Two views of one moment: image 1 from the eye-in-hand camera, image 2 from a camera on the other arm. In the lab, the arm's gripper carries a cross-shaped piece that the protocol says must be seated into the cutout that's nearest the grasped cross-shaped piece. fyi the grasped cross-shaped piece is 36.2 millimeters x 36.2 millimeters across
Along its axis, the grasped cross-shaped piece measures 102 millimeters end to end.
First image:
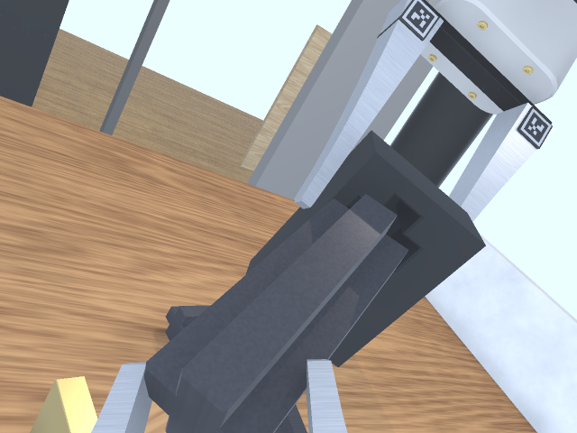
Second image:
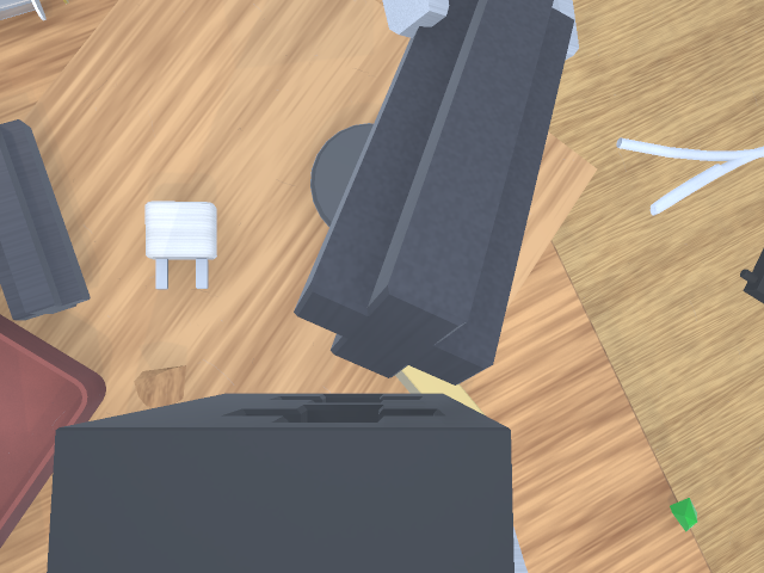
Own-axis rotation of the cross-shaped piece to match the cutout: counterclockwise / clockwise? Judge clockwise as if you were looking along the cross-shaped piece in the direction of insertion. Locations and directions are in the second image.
clockwise
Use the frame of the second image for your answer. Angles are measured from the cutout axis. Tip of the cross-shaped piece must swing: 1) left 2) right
2
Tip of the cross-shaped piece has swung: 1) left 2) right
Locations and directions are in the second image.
1
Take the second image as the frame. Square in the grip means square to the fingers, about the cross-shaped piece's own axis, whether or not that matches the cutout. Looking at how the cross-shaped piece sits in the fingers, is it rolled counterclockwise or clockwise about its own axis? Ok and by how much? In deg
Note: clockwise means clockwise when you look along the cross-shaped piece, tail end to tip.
clockwise, 20 deg
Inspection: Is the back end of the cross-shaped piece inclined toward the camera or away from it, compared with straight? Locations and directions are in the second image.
The back end is inclined 22° away from the camera.
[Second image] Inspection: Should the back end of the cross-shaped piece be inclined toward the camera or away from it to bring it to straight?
The back end should be inclined 22° toward the camera.
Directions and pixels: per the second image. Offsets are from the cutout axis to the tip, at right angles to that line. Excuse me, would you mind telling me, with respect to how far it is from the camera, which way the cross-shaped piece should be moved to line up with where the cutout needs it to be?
Farther from the camera
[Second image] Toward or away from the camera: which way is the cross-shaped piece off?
Toward the camera
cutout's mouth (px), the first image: (377, 235)
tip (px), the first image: (364, 234)
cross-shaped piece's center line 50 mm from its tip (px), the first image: (298, 305)
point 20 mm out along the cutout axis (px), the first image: (380, 258)
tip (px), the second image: (388, 342)
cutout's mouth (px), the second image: (336, 412)
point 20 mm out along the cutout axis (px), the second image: (337, 304)
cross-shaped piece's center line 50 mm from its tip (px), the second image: (453, 147)
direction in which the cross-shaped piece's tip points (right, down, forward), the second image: [-0.29, 0.83, -0.47]
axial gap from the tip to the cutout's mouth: 12.9 mm
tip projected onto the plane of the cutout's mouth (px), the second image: (389, 412)
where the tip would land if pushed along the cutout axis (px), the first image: (362, 220)
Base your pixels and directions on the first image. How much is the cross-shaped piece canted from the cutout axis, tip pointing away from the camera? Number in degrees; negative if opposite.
-1
